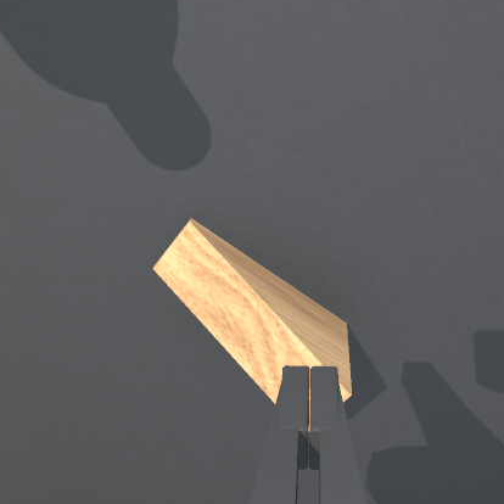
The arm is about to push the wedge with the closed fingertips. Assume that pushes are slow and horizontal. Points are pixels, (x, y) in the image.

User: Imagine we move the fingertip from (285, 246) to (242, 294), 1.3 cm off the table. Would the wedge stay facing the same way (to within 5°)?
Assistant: No.
